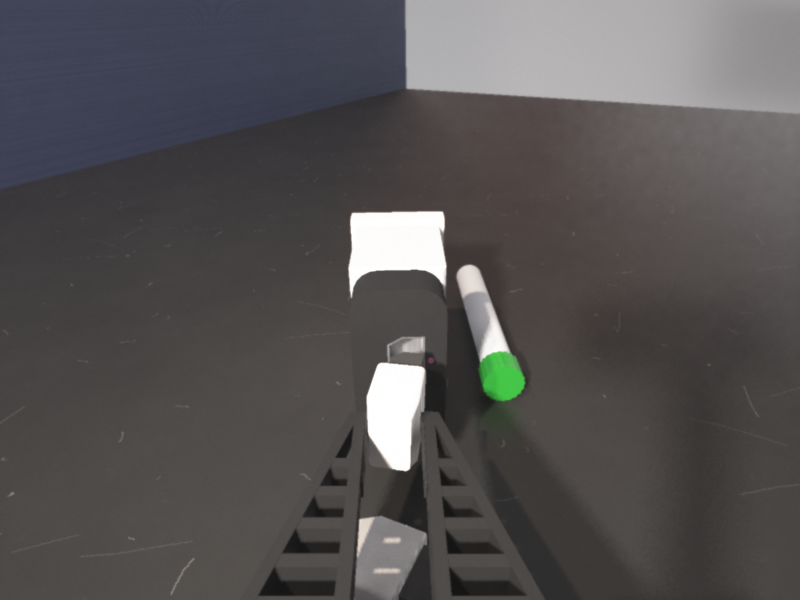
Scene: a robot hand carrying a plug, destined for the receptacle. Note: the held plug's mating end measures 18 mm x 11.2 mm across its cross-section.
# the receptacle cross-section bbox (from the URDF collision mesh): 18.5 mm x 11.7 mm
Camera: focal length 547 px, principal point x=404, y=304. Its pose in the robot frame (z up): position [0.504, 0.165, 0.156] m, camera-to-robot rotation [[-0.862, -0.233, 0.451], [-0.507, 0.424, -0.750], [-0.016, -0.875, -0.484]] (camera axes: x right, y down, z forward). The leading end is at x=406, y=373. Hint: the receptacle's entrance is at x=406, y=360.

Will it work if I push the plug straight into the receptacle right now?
No. Tilt the plug's back end 9° right, pivoting on its leading end. Then slide it straight in.
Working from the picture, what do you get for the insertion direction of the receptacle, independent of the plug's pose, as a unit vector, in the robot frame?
[0.52, -0.86, 0.00]
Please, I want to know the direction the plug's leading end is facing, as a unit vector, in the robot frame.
[0.37, -0.93, -0.01]
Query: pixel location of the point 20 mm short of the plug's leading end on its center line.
x=397, y=411
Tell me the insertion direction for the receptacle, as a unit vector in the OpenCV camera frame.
[-0.01, -0.48, 0.88]
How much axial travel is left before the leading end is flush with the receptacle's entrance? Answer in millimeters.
7.6 mm
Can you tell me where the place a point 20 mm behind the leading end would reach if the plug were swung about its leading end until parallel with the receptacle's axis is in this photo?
x=407, y=412
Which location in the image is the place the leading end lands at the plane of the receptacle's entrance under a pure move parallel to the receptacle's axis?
x=406, y=360
